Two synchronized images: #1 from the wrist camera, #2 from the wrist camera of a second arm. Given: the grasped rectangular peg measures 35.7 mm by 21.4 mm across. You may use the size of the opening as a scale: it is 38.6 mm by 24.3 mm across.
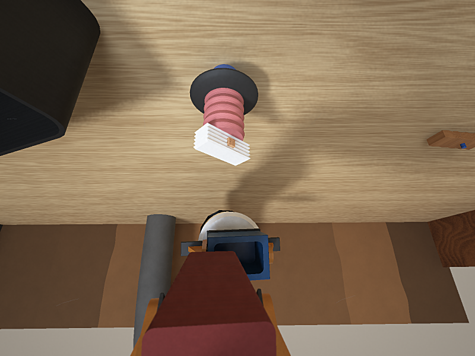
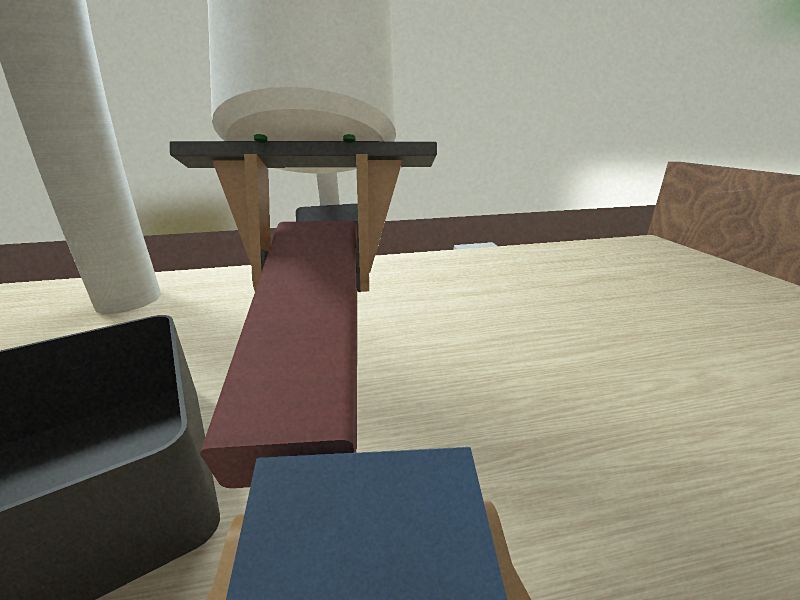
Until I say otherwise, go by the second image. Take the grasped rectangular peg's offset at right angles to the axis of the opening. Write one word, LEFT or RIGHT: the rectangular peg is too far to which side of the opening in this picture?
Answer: LEFT
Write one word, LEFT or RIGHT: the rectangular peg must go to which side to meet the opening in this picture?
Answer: RIGHT
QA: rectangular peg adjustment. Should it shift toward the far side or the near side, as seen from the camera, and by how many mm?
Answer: Far side, 1.5 mm
